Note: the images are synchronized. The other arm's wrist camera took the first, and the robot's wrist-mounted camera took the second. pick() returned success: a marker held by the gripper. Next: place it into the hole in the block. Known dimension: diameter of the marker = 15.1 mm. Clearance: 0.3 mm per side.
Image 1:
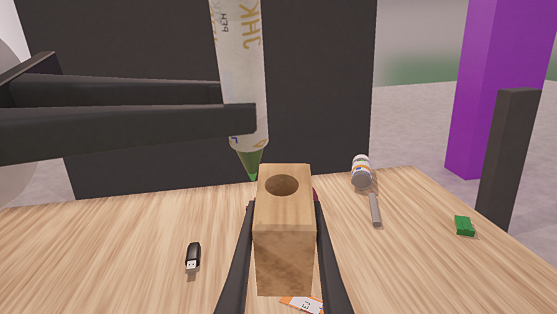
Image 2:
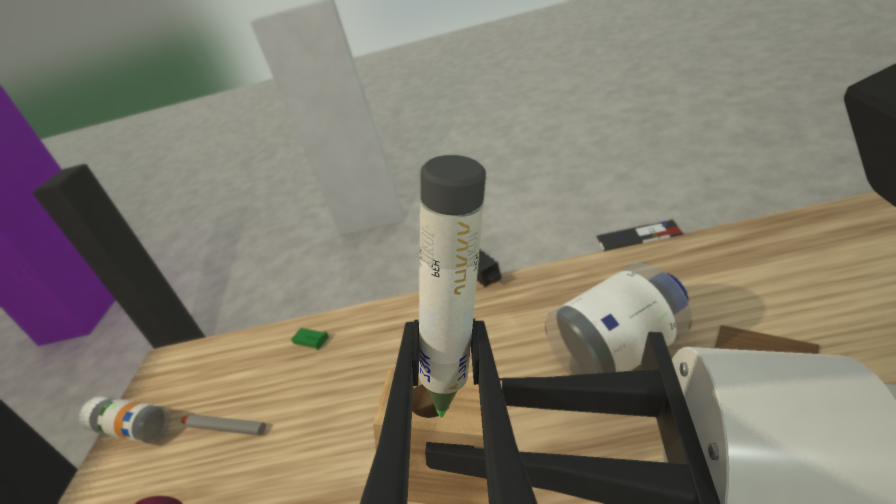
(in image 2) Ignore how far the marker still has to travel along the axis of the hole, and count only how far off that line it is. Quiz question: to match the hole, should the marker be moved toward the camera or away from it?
Away from it

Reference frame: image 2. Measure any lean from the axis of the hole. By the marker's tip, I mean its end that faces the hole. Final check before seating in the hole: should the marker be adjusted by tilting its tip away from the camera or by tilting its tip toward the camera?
It should be adjusted by tilting its tip 2° toward the camera.

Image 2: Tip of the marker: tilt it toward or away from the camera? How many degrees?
Toward, 2°

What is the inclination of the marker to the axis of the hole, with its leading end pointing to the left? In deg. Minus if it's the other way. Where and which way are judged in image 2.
+2
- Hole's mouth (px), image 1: [281, 184]
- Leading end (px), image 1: [253, 179]
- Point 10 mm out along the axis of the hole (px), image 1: [281, 167]
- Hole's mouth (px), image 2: [429, 399]
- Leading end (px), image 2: [441, 415]
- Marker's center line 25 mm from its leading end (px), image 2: [444, 362]
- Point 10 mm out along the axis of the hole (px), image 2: [429, 380]
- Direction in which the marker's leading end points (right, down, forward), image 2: [-0.04, 0.82, 0.57]
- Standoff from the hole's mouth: 7 mm
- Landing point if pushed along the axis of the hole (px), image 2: [441, 430]
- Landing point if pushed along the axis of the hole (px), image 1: [254, 193]

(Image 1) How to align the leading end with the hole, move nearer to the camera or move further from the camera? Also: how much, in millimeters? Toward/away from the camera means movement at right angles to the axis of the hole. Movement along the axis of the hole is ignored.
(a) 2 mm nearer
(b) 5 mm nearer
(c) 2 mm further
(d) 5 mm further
d
